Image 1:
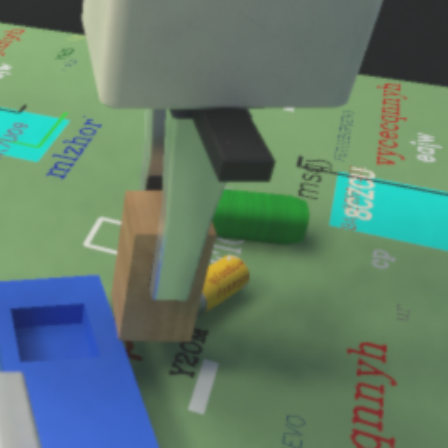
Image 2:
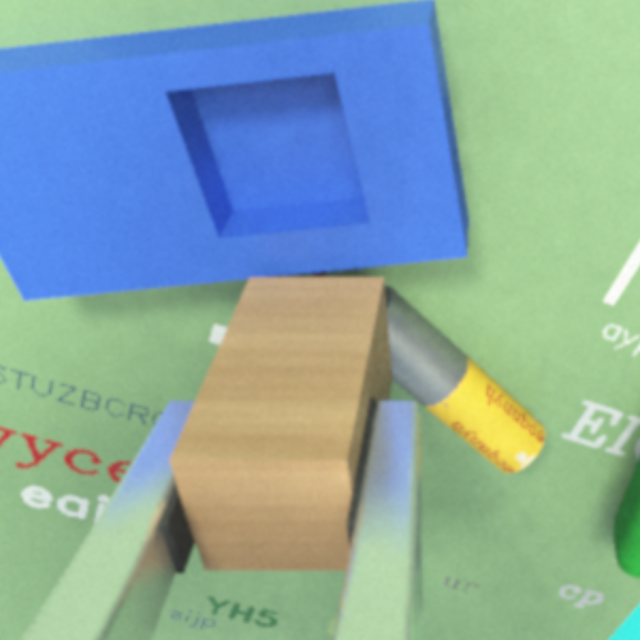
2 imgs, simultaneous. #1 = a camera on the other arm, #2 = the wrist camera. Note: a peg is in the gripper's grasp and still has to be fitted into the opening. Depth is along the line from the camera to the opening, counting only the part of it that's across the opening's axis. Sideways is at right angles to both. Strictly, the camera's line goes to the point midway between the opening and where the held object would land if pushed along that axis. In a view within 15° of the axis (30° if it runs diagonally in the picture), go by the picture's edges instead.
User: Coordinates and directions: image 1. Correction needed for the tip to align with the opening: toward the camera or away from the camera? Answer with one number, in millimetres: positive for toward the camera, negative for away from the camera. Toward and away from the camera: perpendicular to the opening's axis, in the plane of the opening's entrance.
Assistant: 11
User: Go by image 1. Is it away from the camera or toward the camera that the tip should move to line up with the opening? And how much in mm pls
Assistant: 11 mm toward
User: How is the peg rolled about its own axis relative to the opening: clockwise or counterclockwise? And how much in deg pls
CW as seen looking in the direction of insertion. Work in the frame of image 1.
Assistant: 7° clockwise
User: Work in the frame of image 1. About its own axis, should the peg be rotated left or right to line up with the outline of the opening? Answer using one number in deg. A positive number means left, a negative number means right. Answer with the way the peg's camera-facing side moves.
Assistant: -7
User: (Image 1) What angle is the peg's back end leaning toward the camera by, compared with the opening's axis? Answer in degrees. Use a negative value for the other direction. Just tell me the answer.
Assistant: 0
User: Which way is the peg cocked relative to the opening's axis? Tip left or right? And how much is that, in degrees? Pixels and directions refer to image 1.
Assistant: 0°
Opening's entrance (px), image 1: (53, 331)
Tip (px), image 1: (149, 317)
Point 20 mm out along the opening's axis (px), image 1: (56, 288)
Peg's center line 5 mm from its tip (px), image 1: (151, 306)
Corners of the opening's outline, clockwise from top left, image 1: (10, 308), (84, 303), (100, 356), (20, 362)
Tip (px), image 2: (324, 330)
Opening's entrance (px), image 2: (273, 160)
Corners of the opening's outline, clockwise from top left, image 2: (164, 91), (334, 72), (370, 223), (218, 238)
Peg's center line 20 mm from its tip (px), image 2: (304, 402)
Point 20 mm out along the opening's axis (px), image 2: (243, 220)
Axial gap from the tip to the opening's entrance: 3 mm
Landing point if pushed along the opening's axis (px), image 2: (327, 321)
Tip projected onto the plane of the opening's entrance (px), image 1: (148, 323)
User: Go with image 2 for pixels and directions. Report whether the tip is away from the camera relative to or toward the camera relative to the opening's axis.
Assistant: Away
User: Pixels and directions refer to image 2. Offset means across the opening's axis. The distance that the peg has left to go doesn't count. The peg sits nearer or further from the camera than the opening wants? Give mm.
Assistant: Further, 29 mm.
